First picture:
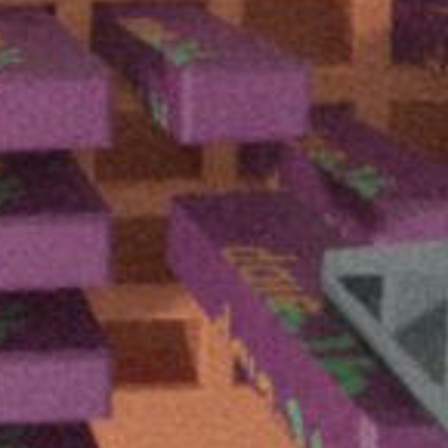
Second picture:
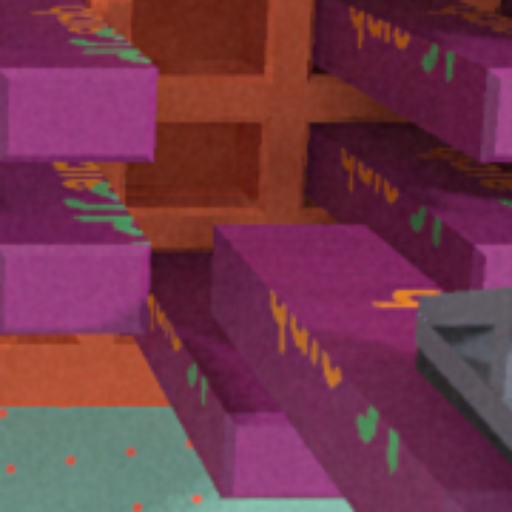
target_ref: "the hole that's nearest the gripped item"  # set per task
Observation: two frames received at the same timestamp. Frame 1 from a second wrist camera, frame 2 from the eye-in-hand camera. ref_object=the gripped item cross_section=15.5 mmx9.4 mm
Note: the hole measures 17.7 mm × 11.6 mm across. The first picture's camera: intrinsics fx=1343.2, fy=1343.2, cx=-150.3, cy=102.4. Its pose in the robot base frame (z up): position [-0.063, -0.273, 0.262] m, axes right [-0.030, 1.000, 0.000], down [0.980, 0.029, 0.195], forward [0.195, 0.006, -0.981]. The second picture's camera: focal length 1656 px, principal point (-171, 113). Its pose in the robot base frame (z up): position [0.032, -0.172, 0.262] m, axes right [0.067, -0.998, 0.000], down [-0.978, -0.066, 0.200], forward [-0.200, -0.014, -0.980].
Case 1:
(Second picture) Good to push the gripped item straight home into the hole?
Yes. It's lined up and straight, so push it straight in.
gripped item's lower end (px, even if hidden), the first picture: (227, 225)
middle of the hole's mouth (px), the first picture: (149, 146)
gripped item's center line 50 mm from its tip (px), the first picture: (375, 380)
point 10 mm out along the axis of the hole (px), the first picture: (163, 161)
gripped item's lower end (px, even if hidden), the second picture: (283, 265)
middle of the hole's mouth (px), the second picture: (194, 166)
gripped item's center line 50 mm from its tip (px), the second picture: (462, 455)
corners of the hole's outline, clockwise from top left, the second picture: (128, 123), (263, 123), (259, 209), (125, 209)
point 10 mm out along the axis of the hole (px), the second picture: (211, 185)
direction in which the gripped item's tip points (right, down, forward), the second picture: [0.00, -0.20, 0.98]
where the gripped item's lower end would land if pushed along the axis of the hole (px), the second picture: (192, 166)
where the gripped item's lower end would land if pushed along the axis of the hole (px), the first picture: (151, 146)
